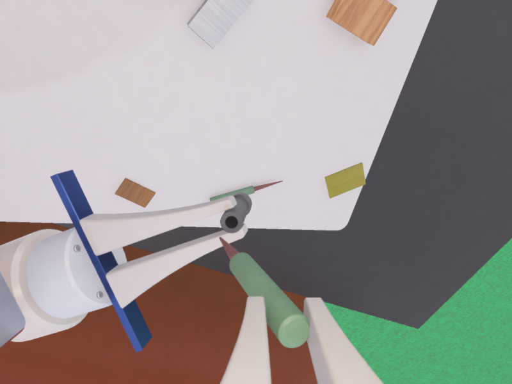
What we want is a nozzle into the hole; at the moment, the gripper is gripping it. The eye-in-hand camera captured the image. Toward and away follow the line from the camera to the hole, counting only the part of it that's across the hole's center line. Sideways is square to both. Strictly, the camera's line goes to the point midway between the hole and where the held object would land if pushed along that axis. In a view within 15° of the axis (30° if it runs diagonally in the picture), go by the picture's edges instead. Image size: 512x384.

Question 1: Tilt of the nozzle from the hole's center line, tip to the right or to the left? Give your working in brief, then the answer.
Tip at (220, 238)
50 mm back along its center line: (243, 267)
If it were straight, that would be at (204, 269)
The difference has a component of 35.1 px to the right
At about 2.18 px/mm, that's 35.1 / 2.18 = 16.1 mm
Its tail end leans asin(16.1 / 50) = 19° that way, so its tip points to the left
Final answer: left
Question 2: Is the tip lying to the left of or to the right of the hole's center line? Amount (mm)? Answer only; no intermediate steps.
left, 1.7 mm
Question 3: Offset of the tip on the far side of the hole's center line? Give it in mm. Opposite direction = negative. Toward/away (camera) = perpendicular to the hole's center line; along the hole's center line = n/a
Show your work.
Tip at (220, 238), hole at (231, 222)
Gap along the axis ≈ 1.0 mm
Pushed straight in, it lands at (220, 237)
Its miss has a component of 18.5 px further from the camera
Scale that way ≈ 1.65 px/mm
Offset = 18.5 / 1.65 = 11.2 mm
Final answer: +11.2
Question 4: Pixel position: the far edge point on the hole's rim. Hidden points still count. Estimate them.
(228, 227)
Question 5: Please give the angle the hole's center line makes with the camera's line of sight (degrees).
16 degrees
